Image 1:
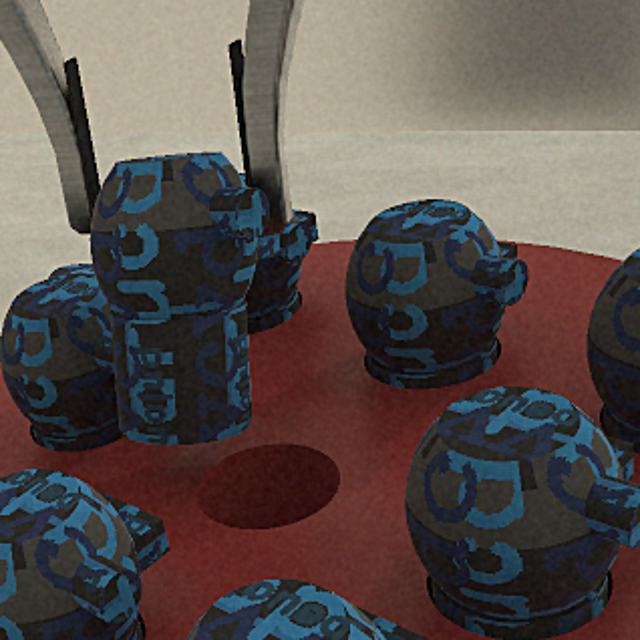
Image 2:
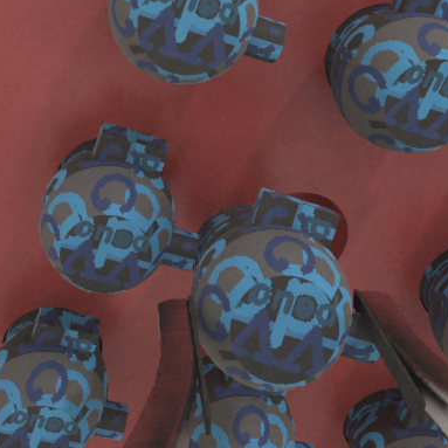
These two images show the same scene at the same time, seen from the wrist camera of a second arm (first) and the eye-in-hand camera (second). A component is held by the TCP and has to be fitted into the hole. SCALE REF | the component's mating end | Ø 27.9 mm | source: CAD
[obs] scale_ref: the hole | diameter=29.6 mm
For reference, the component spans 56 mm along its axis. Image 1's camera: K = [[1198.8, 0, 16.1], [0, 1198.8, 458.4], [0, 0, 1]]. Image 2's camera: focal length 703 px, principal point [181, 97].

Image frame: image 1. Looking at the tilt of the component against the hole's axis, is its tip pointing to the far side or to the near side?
Near side
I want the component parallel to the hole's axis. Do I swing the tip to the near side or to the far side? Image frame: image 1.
Far side
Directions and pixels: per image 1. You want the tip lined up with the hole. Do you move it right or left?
Right
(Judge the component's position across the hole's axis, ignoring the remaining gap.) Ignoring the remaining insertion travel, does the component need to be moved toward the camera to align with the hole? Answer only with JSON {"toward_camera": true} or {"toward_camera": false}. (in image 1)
{"toward_camera": true}
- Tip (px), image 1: [185, 427]
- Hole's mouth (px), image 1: [267, 484]
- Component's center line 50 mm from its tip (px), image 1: [170, 187]
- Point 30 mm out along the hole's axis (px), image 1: [243, 361]
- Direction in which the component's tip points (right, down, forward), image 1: [0.10, 0.96, 0.28]
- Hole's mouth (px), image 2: [297, 237]
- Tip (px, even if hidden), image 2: [242, 254]
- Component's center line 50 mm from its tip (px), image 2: [278, 319]
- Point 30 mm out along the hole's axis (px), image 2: [324, 303]
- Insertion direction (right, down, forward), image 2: [-0.07, -0.36, 0.93]
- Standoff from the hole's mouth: 11.0 mm
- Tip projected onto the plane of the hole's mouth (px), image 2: [236, 232]
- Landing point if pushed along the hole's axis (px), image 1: [195, 469]
